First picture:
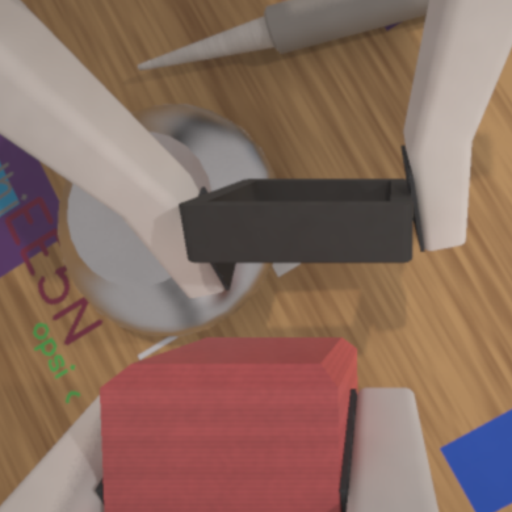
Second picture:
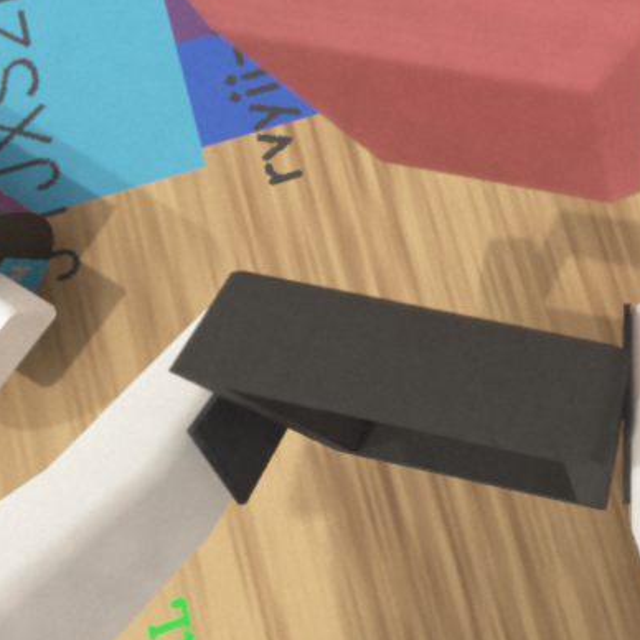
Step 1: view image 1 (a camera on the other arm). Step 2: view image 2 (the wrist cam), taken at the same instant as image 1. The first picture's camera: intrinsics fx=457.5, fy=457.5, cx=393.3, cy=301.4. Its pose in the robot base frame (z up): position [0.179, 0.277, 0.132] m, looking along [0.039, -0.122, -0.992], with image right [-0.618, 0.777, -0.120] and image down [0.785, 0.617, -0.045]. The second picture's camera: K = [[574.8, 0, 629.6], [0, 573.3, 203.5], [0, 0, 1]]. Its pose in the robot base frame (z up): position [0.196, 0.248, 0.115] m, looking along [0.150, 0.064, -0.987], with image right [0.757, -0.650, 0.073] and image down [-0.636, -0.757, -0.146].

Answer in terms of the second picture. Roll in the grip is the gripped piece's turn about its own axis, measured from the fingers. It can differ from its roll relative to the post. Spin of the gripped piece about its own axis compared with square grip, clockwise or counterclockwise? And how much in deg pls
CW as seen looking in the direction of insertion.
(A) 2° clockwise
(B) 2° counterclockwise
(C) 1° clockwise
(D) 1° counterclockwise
A
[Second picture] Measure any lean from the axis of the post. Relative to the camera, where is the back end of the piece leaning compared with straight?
Toward the camera
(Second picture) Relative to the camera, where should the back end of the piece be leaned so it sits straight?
Away from the camera
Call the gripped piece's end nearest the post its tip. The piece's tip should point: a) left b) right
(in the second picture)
a
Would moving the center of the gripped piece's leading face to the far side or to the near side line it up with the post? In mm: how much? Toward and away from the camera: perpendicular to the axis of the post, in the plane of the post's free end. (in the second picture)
25.3 mm to the near side
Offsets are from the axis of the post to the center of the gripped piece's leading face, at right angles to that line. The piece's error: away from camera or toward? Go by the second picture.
Away from the camera.
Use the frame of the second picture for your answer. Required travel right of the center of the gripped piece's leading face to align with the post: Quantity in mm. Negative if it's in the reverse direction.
-5.1
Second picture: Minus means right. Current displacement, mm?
-5.1 mm
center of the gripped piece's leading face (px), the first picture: (316, 237)
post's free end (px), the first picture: (254, 348)
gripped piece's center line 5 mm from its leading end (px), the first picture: (314, 208)
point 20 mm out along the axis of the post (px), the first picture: (251, 179)
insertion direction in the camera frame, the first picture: [0.00, 1.00, 0.06]
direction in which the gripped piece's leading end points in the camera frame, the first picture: [0.00, 0.93, 0.36]
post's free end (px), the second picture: (458, 136)
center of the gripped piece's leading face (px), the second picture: (465, 369)
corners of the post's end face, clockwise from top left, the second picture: (212, 29), (590, 92), (612, 203), (382, 162)
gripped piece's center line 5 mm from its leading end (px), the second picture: (446, 420)
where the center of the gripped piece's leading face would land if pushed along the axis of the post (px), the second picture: (503, 223)
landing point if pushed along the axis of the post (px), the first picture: (317, 324)
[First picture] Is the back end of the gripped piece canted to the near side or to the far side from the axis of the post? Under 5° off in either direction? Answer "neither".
near side
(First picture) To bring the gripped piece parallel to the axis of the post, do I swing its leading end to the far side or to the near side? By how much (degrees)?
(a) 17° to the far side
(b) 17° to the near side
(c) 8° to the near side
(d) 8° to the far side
b
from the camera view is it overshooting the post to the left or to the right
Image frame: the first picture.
to the right
